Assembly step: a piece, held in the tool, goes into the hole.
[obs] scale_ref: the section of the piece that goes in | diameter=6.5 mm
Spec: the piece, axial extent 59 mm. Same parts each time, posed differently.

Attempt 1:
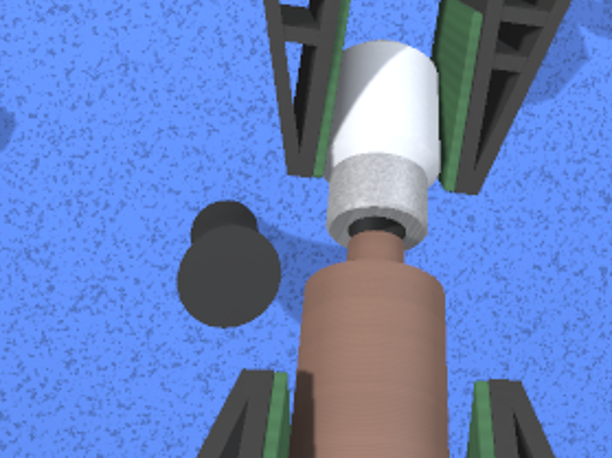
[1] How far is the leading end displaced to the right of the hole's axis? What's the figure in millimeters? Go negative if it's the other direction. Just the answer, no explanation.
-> 0.0

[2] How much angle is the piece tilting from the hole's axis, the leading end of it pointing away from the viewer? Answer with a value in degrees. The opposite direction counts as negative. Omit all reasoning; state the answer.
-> 0

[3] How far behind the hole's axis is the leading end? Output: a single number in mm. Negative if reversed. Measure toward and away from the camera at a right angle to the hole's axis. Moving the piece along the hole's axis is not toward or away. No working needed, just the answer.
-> 0.0
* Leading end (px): (376, 244)

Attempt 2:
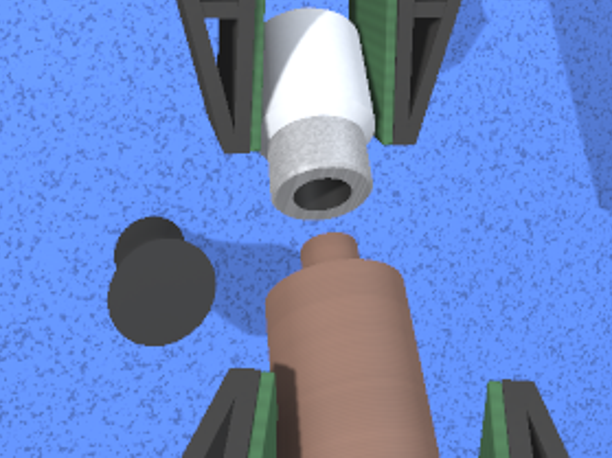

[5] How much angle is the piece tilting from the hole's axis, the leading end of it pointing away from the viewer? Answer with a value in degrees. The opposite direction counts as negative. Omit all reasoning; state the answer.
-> 0

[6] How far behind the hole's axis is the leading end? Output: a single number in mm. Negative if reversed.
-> 3.9
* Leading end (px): (328, 246)

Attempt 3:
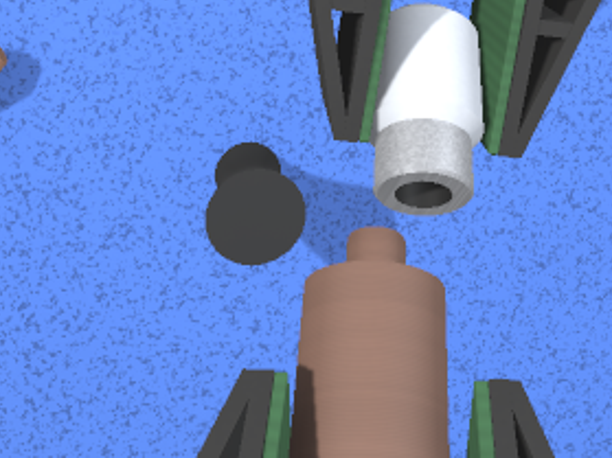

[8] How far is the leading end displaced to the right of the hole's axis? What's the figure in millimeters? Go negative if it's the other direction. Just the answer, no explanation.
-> -5.3

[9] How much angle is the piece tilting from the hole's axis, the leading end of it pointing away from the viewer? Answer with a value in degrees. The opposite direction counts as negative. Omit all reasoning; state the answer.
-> 0

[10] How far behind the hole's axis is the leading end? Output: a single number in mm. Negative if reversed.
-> -0.2
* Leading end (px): (376, 238)

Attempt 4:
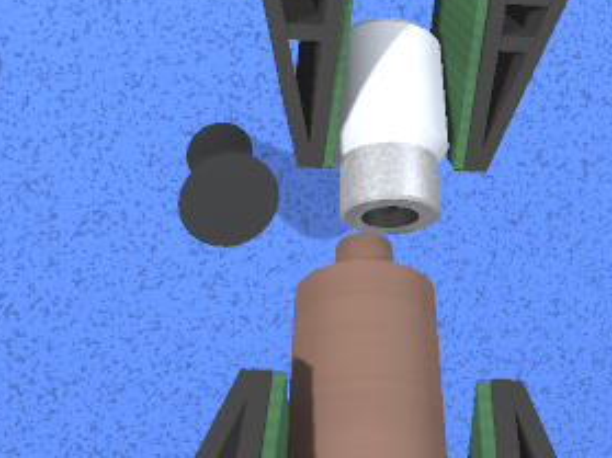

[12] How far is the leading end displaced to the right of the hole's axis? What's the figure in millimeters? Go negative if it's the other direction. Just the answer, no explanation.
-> -3.1

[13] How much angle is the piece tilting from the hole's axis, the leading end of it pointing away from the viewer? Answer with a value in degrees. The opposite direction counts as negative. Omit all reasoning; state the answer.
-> 10

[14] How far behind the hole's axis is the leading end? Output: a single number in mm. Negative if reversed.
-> 0.2
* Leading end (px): (364, 246)

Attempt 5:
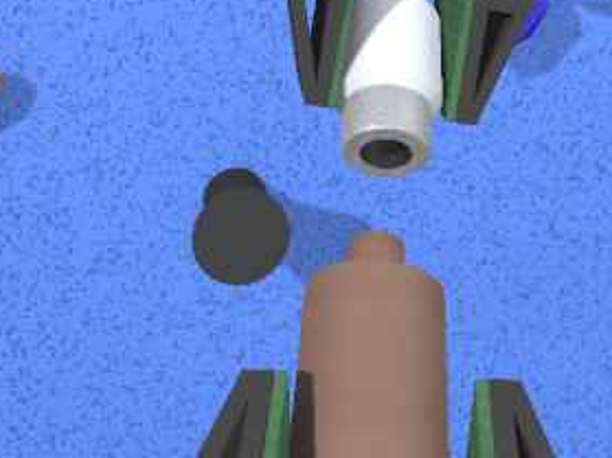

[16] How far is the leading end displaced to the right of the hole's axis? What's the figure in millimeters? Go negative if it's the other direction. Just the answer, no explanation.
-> -0.8

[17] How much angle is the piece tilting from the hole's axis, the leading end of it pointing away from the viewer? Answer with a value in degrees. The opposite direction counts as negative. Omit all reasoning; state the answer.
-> 0

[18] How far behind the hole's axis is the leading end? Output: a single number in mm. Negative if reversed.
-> -3.0
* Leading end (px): (376, 244)

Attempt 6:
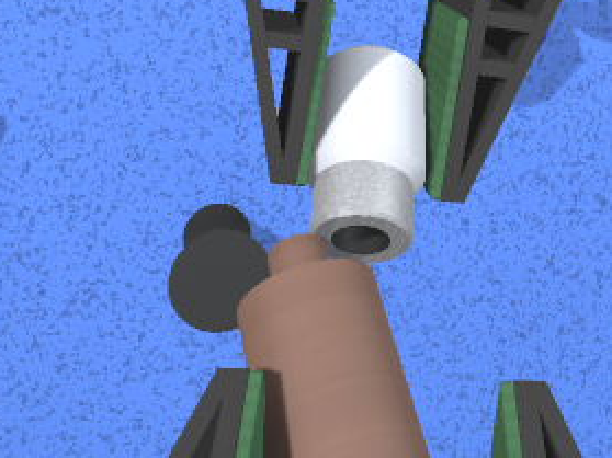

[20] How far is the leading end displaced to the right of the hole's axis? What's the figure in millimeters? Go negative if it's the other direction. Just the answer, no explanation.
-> -7.3

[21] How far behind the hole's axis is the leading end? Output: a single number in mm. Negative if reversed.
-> 0.9
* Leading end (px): (295, 249)

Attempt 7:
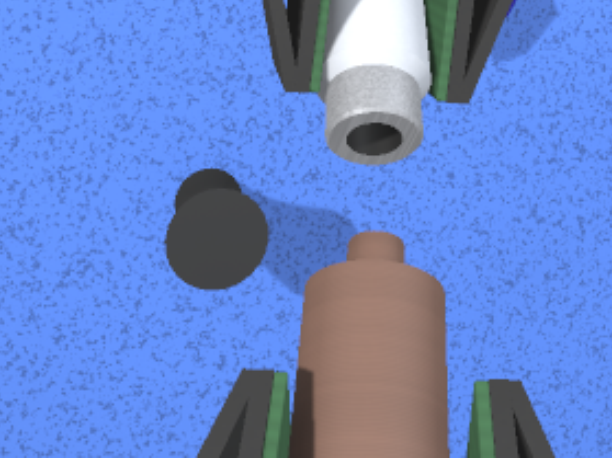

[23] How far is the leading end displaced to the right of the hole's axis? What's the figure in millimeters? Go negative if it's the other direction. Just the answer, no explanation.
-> -0.2

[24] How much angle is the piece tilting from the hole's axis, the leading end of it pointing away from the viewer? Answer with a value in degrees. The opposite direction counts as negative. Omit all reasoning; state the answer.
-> 0

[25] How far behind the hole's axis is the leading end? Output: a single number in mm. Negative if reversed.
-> 4.8
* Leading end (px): (376, 244)

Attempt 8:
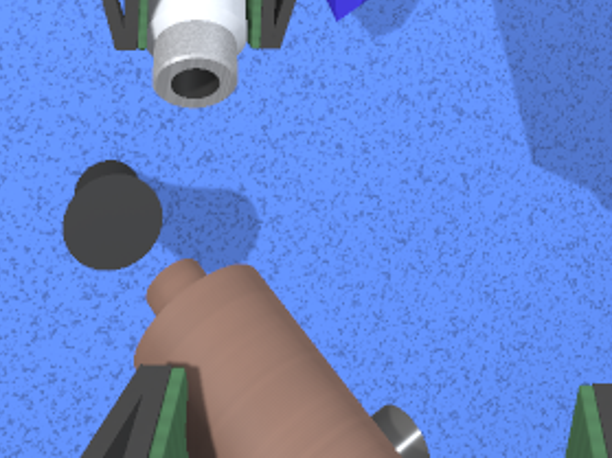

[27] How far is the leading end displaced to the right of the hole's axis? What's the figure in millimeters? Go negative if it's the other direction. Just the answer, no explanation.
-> -2.3

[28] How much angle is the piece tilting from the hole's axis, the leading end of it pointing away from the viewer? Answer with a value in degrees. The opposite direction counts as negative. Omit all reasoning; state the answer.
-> 6

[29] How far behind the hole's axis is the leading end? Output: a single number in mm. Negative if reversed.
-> -3.7
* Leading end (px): (171, 280)
